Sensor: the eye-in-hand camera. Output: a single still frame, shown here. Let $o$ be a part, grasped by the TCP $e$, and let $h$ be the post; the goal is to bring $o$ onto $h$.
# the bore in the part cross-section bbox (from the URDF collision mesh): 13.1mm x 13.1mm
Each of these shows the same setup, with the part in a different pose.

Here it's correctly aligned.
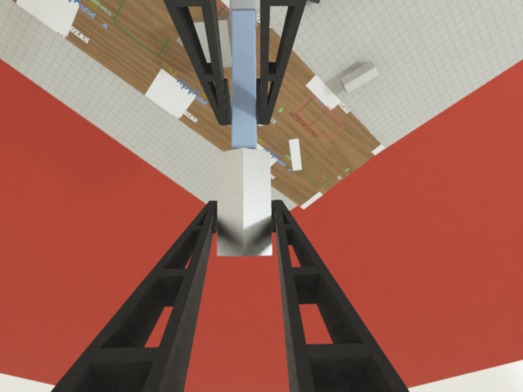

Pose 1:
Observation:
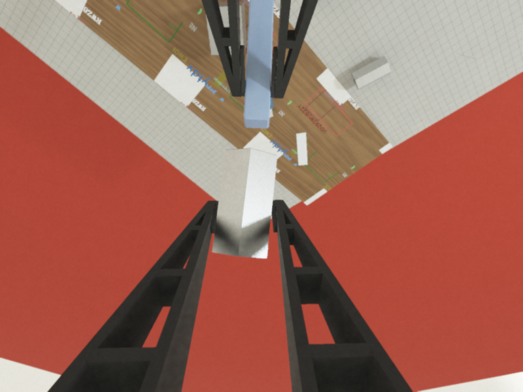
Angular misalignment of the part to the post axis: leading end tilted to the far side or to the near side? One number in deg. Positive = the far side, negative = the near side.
0

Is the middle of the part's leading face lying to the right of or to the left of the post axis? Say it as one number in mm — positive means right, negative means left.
-1.8
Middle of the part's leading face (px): (251, 156)
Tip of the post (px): (256, 124)
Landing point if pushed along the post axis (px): (253, 127)
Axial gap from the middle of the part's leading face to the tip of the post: 15.7 mm

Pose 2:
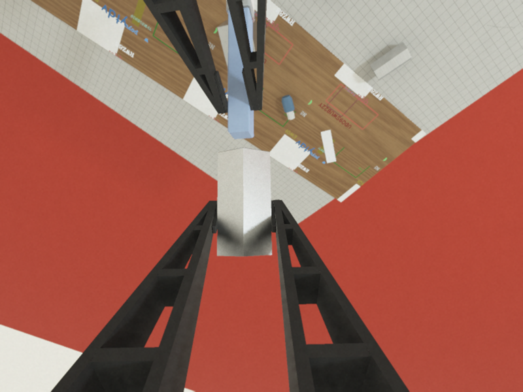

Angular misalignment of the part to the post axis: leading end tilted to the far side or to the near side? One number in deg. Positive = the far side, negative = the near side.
0

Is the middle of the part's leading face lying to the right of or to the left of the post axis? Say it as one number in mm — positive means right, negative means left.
+1.9
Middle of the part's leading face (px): (244, 156)
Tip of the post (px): (241, 135)
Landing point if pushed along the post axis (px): (244, 126)
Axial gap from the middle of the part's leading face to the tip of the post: 16.3 mm

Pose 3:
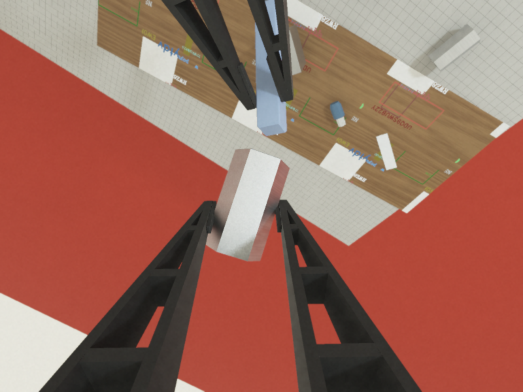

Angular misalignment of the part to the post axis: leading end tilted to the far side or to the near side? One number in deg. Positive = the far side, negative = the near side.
-7

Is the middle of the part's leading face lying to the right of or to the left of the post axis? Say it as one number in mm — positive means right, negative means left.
-5.2
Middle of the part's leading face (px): (262, 158)
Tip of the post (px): (272, 130)
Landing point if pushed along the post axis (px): (262, 130)
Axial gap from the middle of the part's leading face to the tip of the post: 15.5 mm

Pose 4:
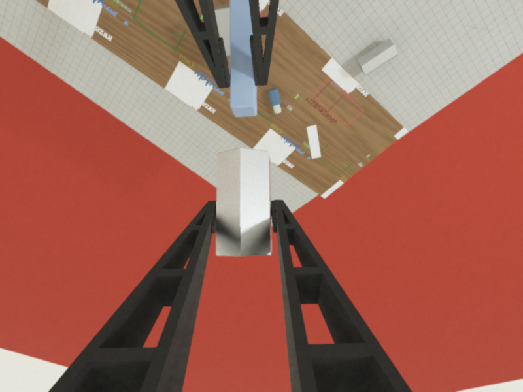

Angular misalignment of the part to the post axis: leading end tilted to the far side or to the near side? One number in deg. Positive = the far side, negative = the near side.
0

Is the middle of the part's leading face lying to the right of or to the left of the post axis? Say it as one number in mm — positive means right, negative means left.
+0.1
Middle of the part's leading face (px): (244, 156)
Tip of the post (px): (244, 112)
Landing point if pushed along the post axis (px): (244, 112)
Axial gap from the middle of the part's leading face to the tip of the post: 24.0 mm
